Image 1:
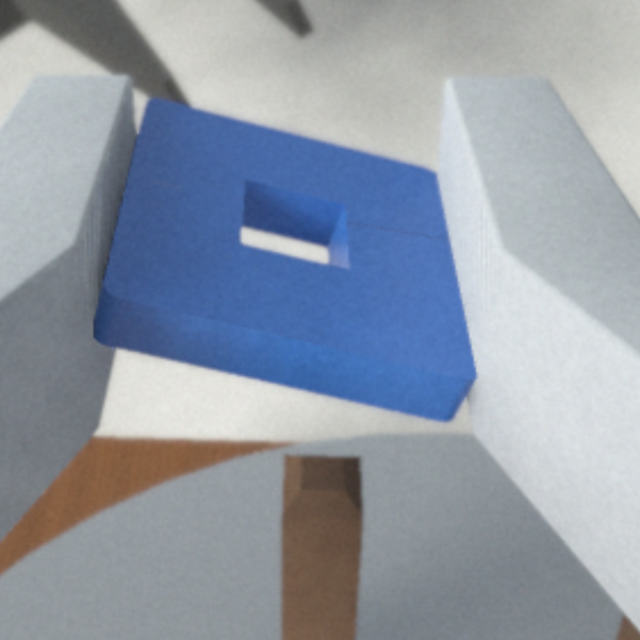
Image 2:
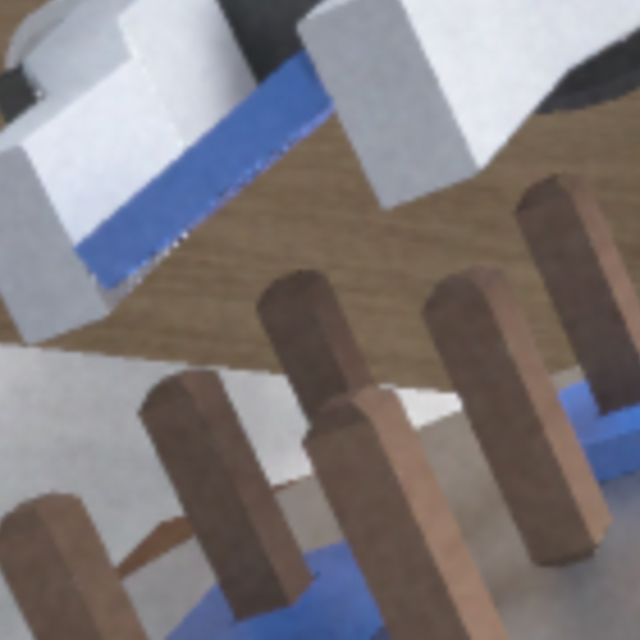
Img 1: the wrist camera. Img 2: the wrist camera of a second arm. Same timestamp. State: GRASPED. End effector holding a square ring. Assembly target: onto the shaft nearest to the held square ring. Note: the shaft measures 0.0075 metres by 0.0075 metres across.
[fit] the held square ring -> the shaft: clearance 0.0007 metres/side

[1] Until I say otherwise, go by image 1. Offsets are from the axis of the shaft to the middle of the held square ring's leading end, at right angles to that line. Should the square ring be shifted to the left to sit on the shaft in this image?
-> No
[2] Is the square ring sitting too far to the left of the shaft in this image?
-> Yes
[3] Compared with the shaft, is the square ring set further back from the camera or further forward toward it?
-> Further back
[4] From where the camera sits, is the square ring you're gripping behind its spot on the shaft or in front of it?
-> Behind
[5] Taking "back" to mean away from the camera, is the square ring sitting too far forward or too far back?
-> too far back
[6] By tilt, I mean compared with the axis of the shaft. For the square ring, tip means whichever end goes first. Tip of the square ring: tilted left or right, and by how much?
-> Left by 16°
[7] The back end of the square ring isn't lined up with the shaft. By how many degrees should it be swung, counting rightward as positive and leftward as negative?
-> -16°
